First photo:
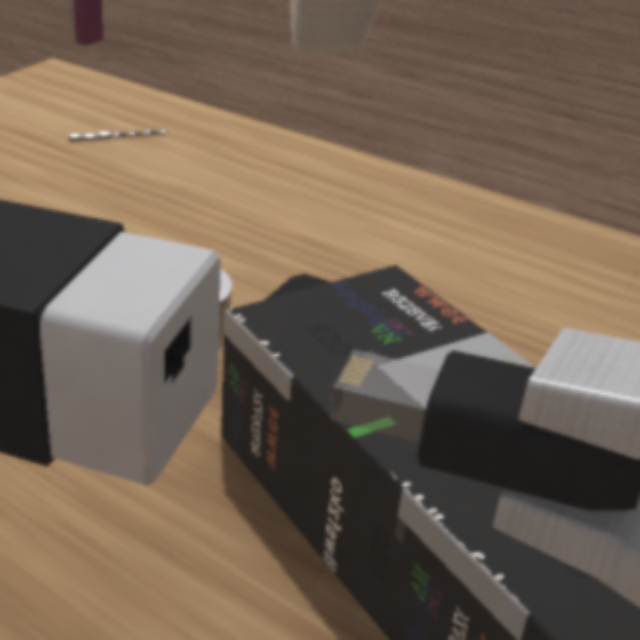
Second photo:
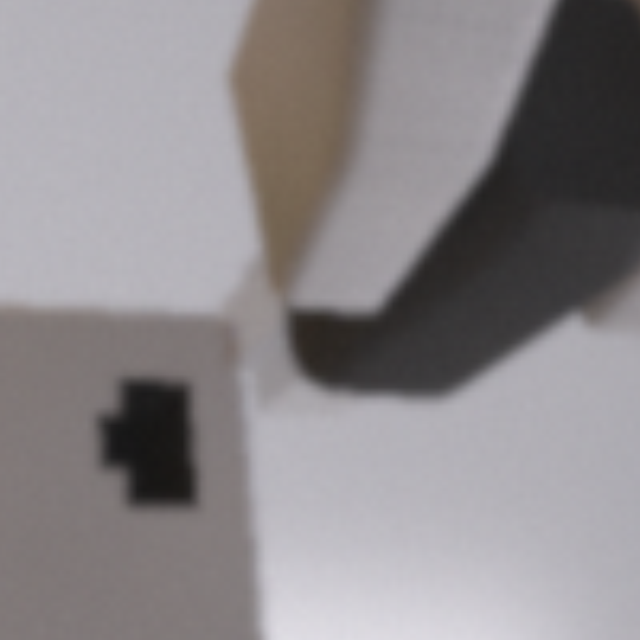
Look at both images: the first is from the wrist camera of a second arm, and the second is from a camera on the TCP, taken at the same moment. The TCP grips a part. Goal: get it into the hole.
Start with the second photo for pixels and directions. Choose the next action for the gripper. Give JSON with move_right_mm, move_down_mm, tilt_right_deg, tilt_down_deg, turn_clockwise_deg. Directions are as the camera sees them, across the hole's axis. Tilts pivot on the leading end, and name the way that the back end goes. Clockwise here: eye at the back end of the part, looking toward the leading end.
{"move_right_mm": -0.9, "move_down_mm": 0.0, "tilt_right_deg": 0, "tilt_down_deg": 1, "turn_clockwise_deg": 0}
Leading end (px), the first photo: [341, 384]
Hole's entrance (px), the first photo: [178, 349]
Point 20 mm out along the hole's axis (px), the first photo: [286, 375]
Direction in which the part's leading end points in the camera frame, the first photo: [-0.89, -0.23, 0.40]
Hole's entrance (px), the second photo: [158, 442]
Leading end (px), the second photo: [287, 344]
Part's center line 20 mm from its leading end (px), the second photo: [395, 251]
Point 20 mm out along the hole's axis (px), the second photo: [235, 378]
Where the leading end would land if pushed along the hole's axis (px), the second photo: [167, 443]
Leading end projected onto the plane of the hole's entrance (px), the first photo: [178, 345]
